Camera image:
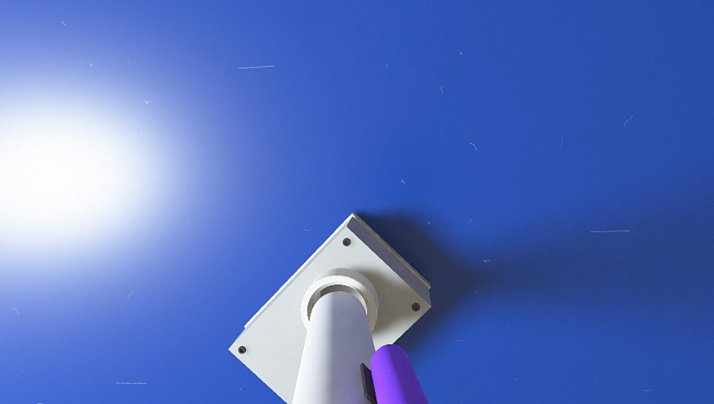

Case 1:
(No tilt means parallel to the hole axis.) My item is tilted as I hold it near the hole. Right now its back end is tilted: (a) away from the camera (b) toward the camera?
b

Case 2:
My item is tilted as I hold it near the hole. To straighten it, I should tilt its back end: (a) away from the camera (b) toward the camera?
a

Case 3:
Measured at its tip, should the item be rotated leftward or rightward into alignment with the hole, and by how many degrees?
Rightward, 5°

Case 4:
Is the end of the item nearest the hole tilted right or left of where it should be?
left

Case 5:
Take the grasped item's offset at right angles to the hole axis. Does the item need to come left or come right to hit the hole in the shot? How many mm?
Left, 1.0 mm

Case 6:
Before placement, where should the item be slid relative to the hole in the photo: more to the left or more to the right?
It should be slid more to the left.
